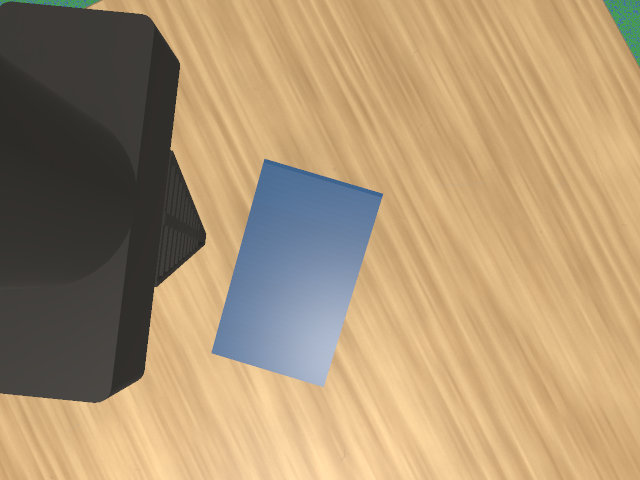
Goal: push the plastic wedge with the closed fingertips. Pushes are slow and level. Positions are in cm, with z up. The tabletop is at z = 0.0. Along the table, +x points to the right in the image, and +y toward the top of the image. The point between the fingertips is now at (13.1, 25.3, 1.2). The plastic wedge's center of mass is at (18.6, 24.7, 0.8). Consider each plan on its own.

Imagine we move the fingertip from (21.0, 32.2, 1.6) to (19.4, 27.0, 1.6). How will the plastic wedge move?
It slides along with almost no turn.

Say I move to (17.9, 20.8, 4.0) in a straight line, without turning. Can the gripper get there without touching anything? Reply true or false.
true

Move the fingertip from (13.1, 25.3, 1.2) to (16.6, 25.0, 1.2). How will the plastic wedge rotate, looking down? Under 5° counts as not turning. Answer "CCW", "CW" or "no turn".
no turn

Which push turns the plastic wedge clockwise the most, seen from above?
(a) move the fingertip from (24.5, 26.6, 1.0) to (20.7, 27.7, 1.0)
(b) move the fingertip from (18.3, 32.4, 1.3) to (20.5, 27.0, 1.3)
(b)

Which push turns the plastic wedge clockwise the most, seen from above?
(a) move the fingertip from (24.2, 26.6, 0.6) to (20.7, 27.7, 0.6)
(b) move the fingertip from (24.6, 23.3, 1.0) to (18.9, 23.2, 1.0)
(b)
